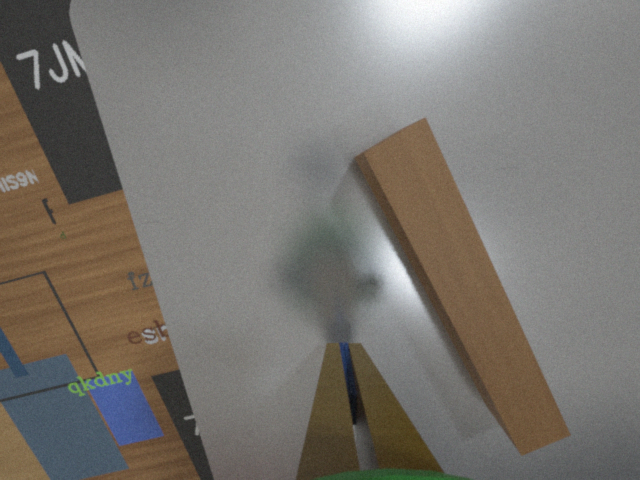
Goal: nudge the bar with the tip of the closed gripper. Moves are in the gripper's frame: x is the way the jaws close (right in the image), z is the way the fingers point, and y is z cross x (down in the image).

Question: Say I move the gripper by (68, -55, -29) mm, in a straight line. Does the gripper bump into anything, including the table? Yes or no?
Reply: Yes
